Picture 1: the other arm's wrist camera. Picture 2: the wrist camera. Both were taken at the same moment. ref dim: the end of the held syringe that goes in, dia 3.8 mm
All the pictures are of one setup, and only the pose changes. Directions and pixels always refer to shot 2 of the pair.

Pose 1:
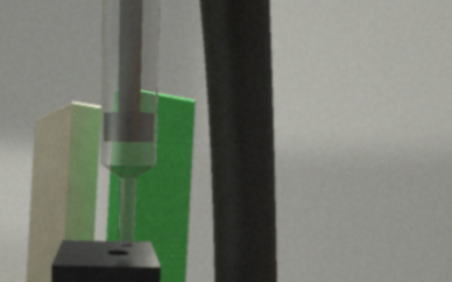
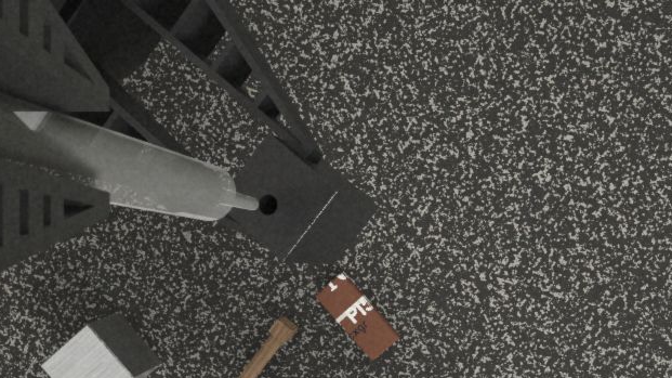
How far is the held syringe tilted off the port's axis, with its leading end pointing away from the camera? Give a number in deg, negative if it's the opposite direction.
-1
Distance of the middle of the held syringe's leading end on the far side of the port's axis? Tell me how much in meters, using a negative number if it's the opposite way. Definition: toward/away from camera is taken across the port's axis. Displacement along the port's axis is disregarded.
0.003
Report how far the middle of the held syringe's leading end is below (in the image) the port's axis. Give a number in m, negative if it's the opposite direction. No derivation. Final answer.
0.001
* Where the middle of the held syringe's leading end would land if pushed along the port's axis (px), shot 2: (257, 205)
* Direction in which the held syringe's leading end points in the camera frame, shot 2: [0.19, 0.02, 0.98]

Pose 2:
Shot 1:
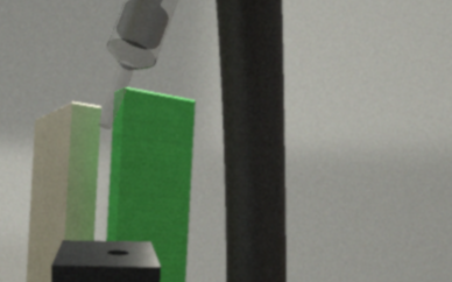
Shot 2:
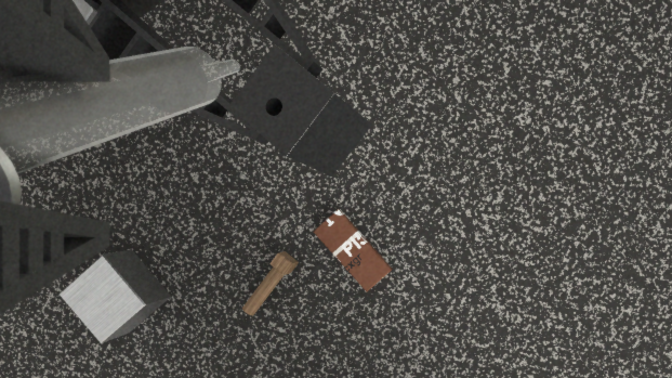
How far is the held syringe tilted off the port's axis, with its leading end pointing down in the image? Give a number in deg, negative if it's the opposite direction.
-26
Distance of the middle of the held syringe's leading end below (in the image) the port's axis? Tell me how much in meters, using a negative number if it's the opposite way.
-0.002
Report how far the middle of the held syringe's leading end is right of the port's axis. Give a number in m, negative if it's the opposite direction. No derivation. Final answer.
0.004
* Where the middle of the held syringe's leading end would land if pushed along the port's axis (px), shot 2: (286, 100)
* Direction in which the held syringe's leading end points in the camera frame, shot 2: [0.14, -0.43, 0.89]

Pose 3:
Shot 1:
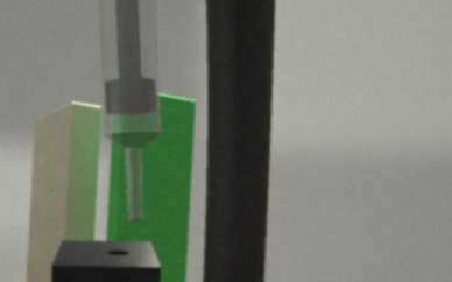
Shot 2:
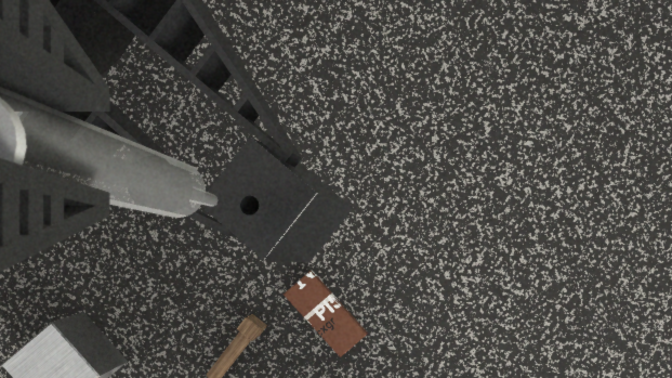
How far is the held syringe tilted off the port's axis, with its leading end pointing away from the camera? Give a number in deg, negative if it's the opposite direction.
5
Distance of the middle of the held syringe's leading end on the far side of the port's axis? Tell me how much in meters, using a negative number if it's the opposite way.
0.006
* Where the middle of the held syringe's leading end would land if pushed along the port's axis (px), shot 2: (228, 204)
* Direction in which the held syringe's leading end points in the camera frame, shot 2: [0.01, 0.00, 1.00]

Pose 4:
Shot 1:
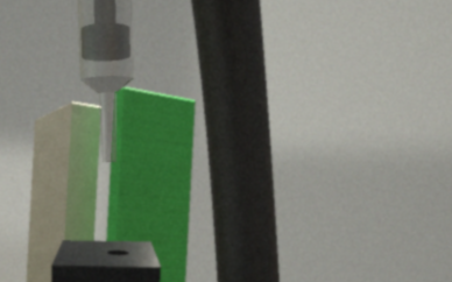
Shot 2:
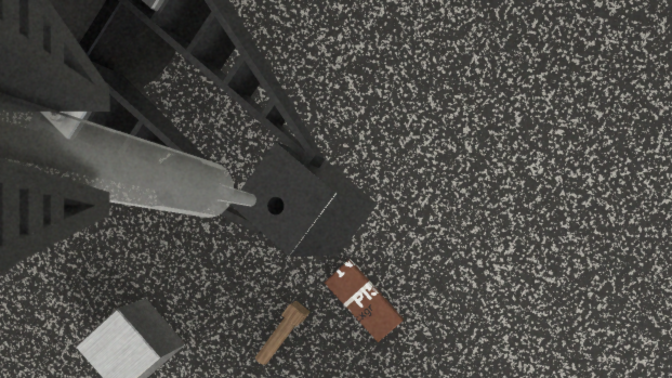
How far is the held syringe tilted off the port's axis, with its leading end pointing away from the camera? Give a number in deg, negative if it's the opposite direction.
2
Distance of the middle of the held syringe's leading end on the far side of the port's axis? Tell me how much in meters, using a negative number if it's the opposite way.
-0.004
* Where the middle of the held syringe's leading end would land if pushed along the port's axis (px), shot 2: (289, 206)
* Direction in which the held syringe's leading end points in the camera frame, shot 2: [0.18, 0.00, 0.98]

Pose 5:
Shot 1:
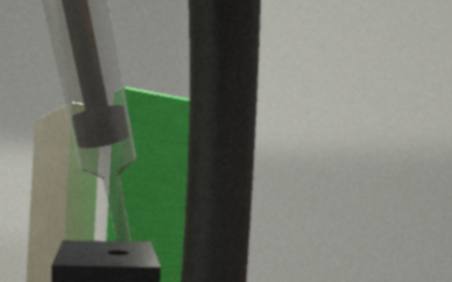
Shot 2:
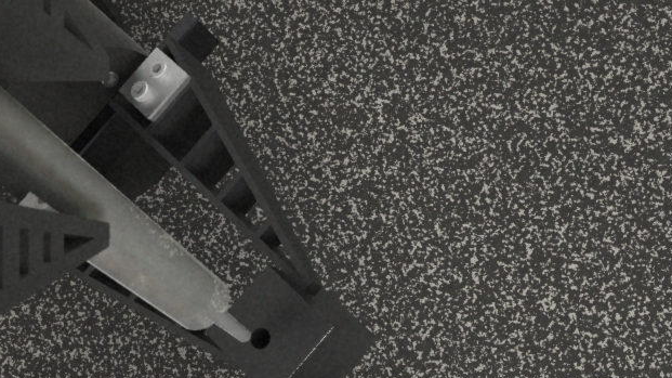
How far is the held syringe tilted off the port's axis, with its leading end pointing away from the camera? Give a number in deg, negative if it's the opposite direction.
-4
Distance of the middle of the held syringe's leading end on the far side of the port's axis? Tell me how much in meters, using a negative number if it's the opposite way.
0.002
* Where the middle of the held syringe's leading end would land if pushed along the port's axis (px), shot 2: (252, 337)
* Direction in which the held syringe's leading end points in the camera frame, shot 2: [0.19, 0.46, 0.86]
